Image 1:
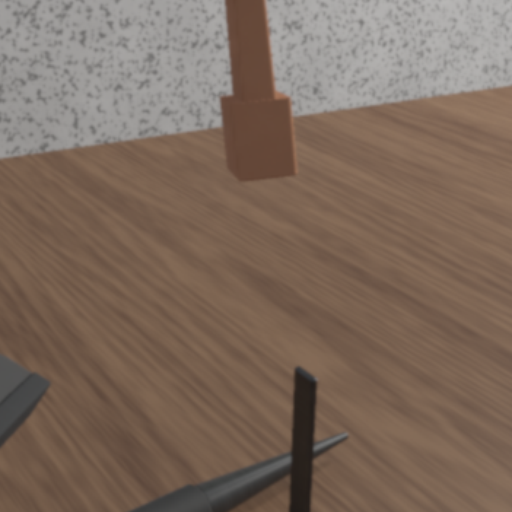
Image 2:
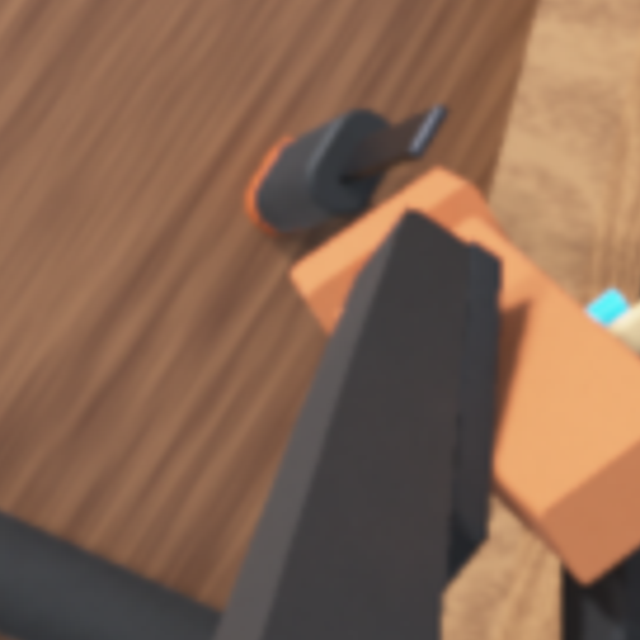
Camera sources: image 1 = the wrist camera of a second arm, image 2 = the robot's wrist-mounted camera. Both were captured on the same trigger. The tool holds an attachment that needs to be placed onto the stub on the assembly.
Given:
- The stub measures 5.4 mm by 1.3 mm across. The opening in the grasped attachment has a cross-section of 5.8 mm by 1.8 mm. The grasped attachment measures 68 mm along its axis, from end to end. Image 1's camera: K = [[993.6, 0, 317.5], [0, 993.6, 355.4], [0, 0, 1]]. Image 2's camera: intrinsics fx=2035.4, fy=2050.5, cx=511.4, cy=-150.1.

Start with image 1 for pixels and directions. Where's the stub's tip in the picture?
(305, 372)

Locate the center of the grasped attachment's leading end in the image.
(261, 172)

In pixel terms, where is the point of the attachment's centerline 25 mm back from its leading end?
(245, 14)

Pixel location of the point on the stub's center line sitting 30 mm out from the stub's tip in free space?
(313, 202)

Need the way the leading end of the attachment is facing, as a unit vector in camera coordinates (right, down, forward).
[0.08, 0.93, 0.35]

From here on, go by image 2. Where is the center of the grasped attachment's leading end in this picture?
(399, 272)

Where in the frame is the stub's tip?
(430, 131)

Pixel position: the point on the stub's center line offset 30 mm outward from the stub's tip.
(524, 94)

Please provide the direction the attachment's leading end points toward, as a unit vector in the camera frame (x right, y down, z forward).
[-0.20, 0.06, 0.98]

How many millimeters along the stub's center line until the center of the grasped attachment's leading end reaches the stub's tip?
30 mm

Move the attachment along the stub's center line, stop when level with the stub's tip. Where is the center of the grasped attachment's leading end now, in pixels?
(322, 282)

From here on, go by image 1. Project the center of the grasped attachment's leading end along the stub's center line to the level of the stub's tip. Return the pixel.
(258, 331)

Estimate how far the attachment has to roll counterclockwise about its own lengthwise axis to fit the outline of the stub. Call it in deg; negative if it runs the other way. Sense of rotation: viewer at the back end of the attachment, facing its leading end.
23

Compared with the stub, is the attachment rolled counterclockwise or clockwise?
clockwise

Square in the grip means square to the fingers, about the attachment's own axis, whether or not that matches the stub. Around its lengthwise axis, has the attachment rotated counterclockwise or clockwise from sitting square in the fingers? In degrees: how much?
clockwise, 23°

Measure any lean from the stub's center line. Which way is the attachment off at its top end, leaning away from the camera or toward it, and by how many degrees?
Away from the camera, 8°

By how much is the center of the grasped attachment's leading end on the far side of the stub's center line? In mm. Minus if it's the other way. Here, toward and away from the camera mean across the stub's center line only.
14

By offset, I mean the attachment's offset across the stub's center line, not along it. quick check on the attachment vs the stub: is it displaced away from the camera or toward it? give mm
away from the camera, 14 mm

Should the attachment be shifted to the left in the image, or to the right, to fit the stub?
It should be shifted to the right.

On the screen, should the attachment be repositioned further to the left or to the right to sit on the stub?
It should be repositioned further to the right.

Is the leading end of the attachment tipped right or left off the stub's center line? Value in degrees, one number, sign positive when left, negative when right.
-7

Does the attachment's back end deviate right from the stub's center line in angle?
no
